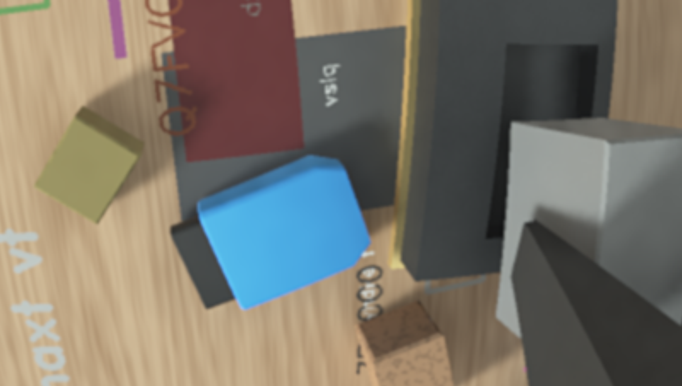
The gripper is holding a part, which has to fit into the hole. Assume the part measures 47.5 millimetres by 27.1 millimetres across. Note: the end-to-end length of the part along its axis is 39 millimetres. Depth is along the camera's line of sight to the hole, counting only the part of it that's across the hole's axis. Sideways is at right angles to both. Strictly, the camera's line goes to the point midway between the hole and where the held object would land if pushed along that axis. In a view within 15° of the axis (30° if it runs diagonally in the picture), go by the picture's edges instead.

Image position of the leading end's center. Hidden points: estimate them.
(551, 217)

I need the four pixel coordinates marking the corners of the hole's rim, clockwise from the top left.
(506, 43), (598, 44), (575, 228), (485, 239)

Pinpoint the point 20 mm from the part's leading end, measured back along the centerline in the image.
(596, 237)

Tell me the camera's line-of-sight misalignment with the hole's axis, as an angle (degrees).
36

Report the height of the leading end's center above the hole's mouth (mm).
7.9

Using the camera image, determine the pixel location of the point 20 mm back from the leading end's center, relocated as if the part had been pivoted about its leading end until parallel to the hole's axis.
(596, 249)

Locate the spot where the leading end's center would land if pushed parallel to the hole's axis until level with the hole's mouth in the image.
(536, 206)

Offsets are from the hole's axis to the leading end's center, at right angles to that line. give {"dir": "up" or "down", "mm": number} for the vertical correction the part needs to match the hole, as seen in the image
{"dir": "up", "mm": 14.9}

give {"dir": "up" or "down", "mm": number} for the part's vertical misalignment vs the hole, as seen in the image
{"dir": "down", "mm": 14.9}

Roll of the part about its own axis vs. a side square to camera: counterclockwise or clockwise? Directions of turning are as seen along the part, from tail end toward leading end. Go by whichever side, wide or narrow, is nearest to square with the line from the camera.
counterclockwise

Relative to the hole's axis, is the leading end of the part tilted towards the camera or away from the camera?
away

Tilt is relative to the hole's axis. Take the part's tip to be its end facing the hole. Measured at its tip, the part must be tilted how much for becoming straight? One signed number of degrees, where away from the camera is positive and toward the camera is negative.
-5°
